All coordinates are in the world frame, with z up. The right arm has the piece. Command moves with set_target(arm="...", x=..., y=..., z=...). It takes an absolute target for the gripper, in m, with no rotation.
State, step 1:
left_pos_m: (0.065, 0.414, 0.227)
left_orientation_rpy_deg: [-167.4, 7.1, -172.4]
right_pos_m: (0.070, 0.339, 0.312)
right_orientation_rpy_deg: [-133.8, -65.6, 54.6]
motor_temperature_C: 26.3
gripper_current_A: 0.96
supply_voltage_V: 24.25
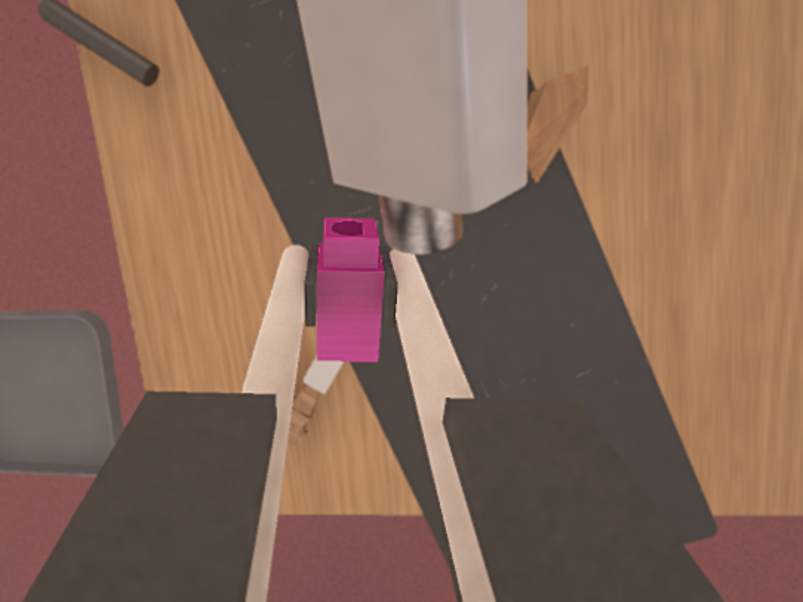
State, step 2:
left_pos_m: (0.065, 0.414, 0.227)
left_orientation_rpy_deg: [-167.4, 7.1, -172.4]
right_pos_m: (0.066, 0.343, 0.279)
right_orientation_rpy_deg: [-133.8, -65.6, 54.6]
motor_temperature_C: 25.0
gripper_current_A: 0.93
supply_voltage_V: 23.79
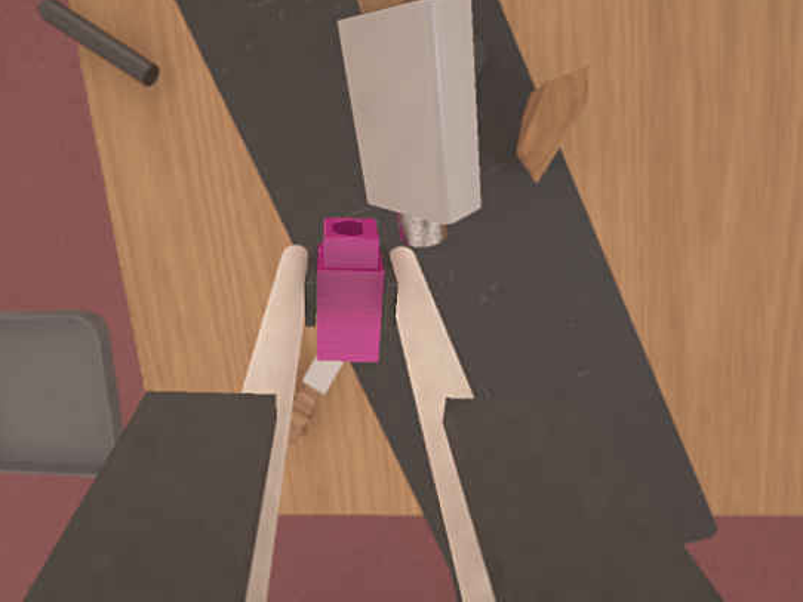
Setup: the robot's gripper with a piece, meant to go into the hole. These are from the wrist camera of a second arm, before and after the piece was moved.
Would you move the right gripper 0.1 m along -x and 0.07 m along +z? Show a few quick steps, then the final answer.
Now at (0.066, 0.343, 0.279)
Move by (-0.100, 0.000, 0.070)
x: 0.066 - 0.100 = -0.034
y: 0.343 + 0.000 = 0.343
z: 0.279 + 0.070 = 0.349
Final answer: set_target(arm="right", x=-0.034, y=0.343, z=0.349)
